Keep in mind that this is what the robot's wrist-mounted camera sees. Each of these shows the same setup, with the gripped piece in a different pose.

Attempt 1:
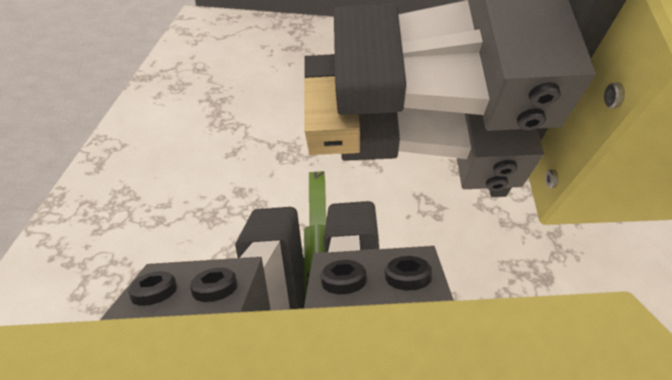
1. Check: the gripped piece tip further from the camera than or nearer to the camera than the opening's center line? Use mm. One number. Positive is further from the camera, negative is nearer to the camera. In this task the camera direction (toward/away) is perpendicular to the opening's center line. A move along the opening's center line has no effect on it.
7
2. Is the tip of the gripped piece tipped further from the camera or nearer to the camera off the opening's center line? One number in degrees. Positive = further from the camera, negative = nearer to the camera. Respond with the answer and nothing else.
0.0
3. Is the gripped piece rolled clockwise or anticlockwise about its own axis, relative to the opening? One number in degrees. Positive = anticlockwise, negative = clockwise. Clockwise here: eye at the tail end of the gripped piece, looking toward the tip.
2.5
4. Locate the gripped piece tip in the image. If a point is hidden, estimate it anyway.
(317,173)
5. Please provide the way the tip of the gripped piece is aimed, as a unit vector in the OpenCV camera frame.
[-0.03, -0.89, 0.46]

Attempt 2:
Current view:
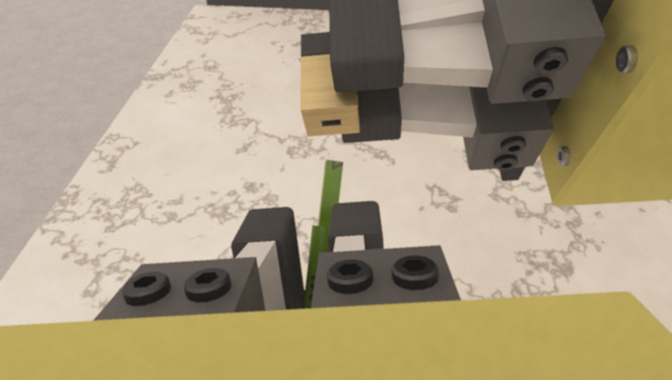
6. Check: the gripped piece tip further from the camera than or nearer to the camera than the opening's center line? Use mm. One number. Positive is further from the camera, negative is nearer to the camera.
3
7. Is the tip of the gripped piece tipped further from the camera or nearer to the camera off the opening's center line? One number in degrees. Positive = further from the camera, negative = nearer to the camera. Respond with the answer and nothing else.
-24.2
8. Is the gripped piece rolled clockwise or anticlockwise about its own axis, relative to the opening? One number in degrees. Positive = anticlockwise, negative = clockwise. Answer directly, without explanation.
-19.5
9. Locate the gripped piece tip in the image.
(334,160)
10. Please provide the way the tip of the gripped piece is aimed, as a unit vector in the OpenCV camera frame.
[0.11, -0.99, 0.06]

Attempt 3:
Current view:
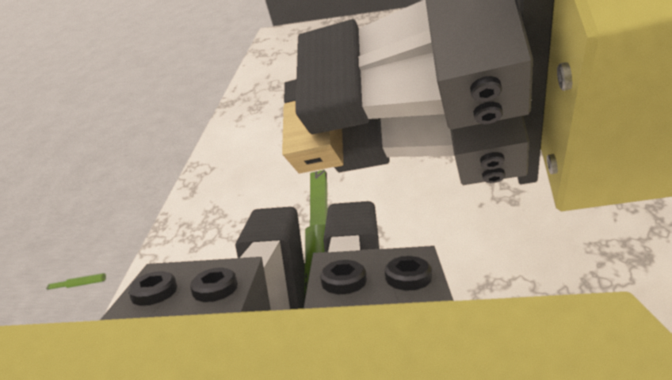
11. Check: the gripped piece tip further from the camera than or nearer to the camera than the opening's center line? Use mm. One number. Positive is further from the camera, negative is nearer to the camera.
-2
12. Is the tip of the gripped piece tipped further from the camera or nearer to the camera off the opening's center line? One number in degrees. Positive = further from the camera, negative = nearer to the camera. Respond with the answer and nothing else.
-0.4
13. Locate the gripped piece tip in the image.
(318,172)
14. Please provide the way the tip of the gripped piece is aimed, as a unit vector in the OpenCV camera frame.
[-0.02, -0.89, 0.45]

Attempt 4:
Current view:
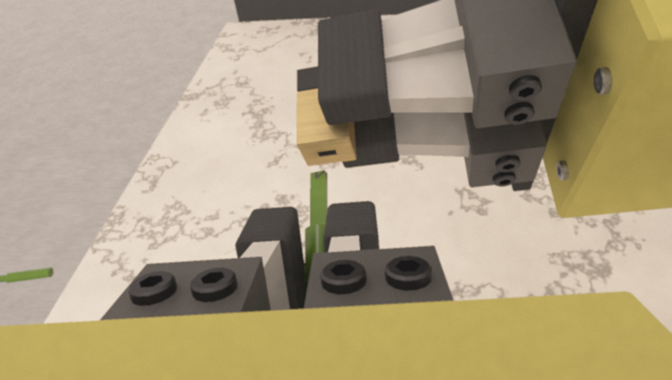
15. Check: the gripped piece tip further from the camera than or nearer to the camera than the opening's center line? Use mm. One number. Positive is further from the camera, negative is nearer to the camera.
4
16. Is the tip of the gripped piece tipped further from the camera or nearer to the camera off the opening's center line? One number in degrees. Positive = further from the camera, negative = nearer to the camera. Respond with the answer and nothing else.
-0.3
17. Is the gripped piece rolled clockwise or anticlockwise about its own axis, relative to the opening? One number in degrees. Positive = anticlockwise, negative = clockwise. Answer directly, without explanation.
10.1
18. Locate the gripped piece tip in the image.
(318,172)
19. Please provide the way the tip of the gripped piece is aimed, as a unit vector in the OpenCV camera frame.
[-0.02, -0.89, 0.46]

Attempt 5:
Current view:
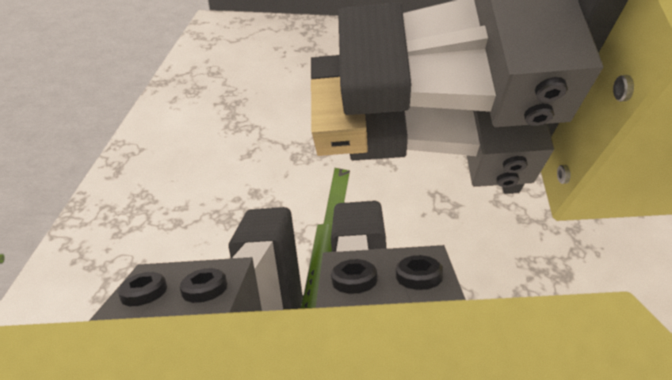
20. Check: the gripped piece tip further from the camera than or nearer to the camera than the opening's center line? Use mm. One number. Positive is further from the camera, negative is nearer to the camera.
4
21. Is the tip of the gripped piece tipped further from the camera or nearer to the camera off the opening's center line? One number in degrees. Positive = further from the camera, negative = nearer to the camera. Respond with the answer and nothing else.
-4.7
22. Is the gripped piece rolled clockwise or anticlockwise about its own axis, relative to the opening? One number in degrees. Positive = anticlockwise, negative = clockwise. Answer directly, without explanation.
-8.6
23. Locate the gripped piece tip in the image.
(342,170)
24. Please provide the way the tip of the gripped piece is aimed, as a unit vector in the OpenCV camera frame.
[0.17, -0.91, 0.38]

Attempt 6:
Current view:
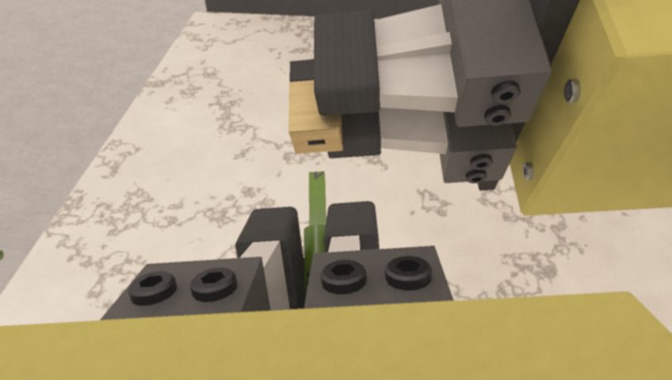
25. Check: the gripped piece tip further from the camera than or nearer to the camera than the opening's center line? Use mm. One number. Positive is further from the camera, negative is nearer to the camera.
0
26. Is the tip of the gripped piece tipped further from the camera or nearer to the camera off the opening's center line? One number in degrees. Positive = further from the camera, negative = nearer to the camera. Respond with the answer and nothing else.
0.0
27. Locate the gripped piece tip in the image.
(317,173)
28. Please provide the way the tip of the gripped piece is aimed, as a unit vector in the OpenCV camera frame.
[-0.03, -0.89, 0.46]

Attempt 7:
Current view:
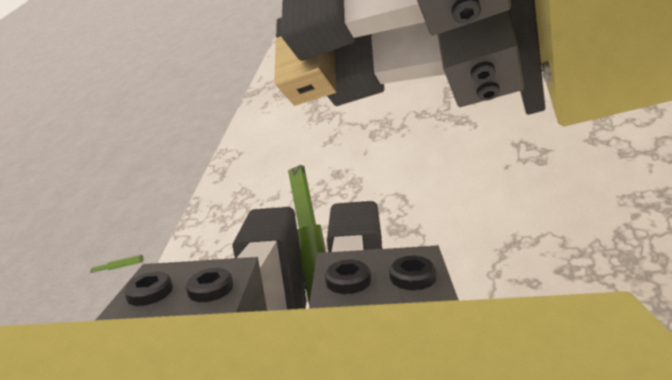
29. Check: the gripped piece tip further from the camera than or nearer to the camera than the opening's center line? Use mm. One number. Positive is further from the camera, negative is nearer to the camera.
1
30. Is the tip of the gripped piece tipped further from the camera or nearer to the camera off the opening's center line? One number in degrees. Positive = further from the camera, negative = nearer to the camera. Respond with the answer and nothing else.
-10.5
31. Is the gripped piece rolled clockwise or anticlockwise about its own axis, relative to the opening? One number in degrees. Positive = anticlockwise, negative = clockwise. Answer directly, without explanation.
11.2
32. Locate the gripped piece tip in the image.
(295,167)
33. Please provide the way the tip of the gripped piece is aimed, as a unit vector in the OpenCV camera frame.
[-0.20, -0.94, 0.27]

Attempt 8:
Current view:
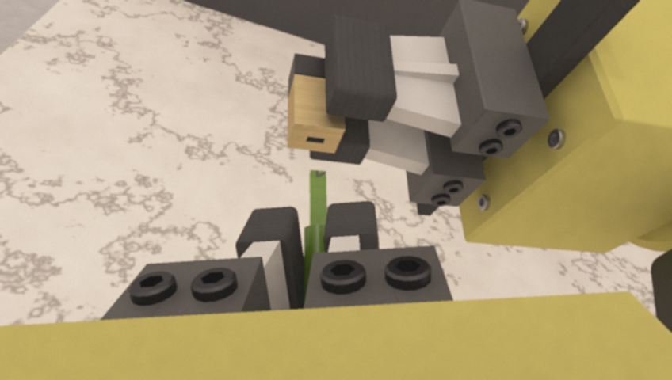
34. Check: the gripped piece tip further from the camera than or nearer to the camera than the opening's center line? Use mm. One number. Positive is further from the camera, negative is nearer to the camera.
2
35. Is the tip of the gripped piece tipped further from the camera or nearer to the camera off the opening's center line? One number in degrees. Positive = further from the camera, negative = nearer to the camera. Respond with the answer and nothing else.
-2.9
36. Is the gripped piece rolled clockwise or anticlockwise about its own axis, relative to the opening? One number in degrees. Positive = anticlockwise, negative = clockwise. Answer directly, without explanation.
2.3
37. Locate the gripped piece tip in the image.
(317,171)
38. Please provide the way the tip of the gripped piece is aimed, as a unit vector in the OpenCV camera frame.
[-0.03, -0.90, 0.44]
